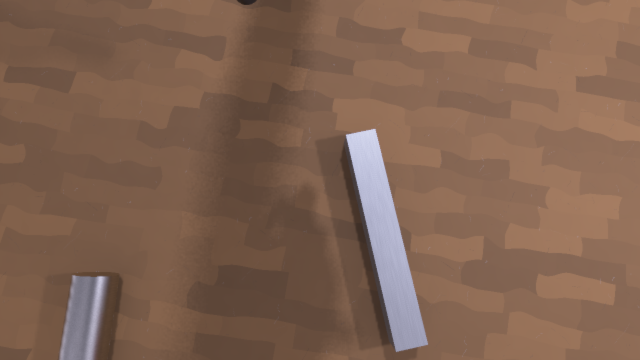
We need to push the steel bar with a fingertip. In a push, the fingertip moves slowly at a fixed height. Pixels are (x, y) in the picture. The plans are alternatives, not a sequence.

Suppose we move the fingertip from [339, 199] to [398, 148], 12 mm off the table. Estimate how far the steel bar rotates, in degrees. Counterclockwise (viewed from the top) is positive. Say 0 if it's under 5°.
-26

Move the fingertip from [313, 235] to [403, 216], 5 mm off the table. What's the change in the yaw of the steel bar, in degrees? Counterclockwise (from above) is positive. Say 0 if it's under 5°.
-29

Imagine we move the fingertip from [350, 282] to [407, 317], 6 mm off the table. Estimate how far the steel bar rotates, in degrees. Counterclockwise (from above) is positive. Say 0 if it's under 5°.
14
